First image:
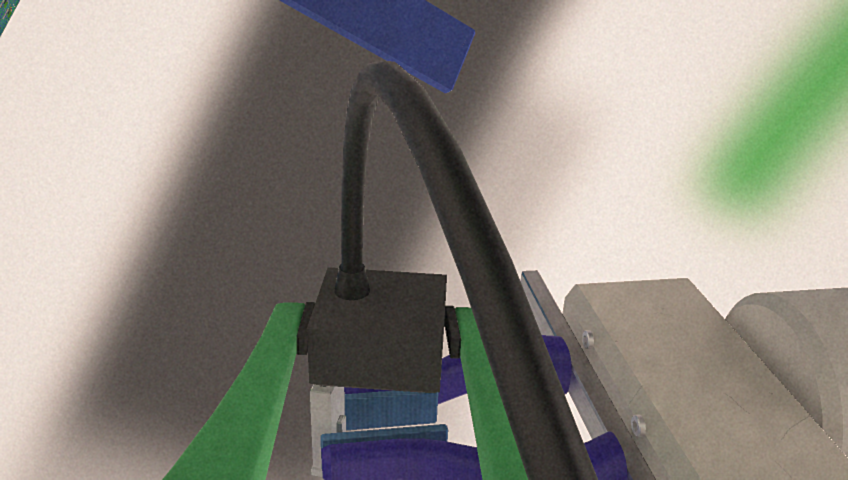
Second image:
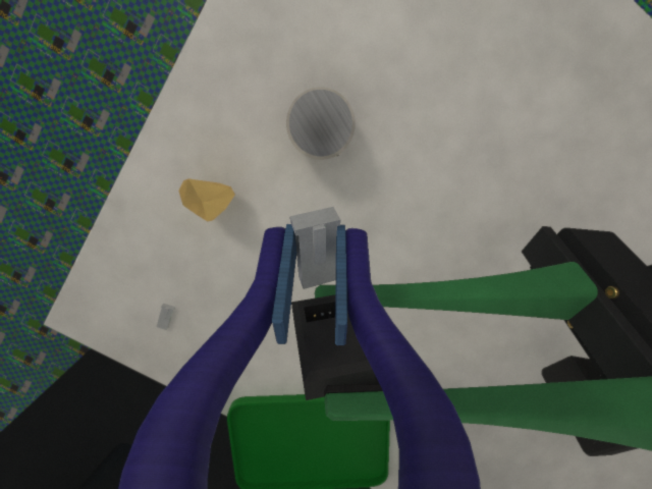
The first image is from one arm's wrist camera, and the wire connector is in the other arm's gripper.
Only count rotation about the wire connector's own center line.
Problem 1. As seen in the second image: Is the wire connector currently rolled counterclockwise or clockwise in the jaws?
counterclockwise

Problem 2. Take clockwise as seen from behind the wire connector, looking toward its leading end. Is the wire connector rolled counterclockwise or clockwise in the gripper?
counterclockwise

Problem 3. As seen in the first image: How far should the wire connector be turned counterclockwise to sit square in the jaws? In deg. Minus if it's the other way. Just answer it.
20
